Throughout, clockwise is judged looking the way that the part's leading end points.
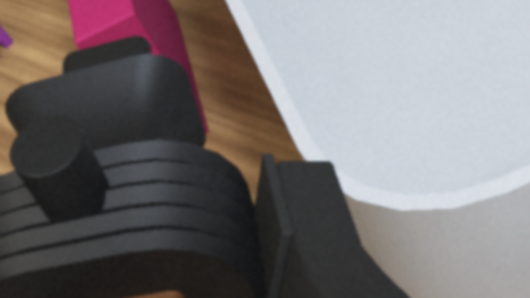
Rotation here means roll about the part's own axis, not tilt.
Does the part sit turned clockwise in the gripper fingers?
No
